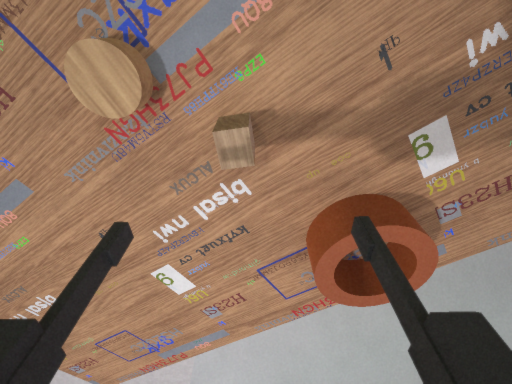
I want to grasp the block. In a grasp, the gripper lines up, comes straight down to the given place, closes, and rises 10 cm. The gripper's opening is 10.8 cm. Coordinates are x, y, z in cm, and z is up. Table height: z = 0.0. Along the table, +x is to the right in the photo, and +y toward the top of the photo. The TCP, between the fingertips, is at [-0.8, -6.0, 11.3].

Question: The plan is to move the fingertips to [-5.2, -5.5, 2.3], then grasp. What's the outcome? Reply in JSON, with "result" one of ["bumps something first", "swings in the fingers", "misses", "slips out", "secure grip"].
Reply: {"result": "secure grip"}
